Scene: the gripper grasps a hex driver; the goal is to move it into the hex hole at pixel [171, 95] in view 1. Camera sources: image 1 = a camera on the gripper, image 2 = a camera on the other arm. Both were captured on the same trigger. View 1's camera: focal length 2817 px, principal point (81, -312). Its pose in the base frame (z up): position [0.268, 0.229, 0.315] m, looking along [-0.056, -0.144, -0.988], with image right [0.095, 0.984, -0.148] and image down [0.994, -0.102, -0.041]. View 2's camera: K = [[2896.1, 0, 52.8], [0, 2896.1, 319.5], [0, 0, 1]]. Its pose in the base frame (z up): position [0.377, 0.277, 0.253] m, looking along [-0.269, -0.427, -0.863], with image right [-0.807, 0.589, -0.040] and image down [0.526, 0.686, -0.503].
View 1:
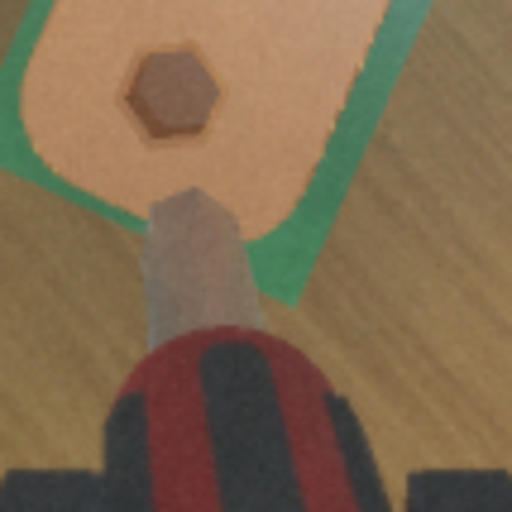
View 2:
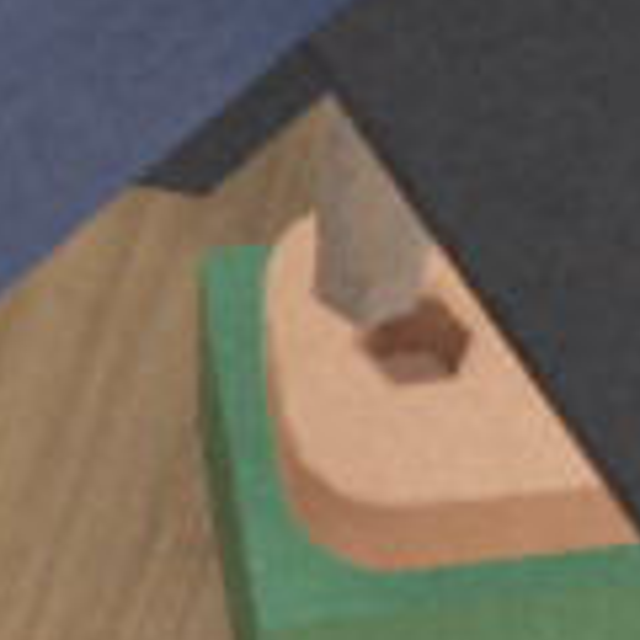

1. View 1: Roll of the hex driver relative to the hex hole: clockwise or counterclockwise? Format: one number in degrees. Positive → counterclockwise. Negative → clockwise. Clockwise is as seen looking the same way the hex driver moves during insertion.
16
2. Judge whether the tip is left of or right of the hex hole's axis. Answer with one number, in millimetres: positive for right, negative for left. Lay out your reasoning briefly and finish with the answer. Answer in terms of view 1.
Tip at (189, 234), hex hole at (171, 95)
Gap along the axis ≈ 23.0 mm
Pushed straight in, it lands at (216, 197)
Its miss has a component of 45.2 px right
Scale that way ≈ 10.67 px/mm
Offset = 45.2 / 10.67 = 4.2 mm
Answer: 4.2
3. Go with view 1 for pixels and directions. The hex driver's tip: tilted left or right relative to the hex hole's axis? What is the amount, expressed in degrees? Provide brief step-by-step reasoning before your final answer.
Tip at (189, 234)
50 mm back along its center line: (218, 397)
If it were straight, that would be at (107, 345)
The difference has a component of 109.2 px right
At about 14.75 px/mm, that's 109.2 / 14.75 = 7.4 mm
Its rear end leans asin(7.4 / 50) = 9° that way, so its tip points left
Answer: Left, 9 deg
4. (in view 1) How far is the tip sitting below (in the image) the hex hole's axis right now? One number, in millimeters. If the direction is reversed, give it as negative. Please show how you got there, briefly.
Tip at (189, 234), hex hole at (171, 95)
Gap along the axis ≈ 23.0 mm
Pushed straight in, it lands at (216, 197)
Its miss has a component of 100.6 px down in the image
Scale that way ≈ 10.79 px/mm
Offset = 100.6 / 10.79 = 9.3 mm
Answer: 9.3
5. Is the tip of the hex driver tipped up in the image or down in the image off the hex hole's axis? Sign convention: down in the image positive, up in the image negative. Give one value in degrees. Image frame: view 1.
-4
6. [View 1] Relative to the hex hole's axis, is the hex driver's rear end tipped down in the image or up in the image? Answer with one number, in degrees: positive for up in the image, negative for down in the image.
-4
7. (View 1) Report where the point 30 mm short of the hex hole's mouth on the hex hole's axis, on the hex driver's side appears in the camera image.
(129, 132)
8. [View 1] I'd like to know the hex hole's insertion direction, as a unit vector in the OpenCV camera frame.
[0.15, 0.04, 0.99]
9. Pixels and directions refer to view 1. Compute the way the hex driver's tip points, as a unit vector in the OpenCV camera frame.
[0.00, -0.03, 1.00]
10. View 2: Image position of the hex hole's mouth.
(417, 334)
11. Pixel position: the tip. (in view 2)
(365, 277)
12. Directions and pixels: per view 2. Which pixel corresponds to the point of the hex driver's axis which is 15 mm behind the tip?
(382, 194)
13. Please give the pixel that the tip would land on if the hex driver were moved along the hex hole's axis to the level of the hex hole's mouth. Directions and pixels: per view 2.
(349, 428)
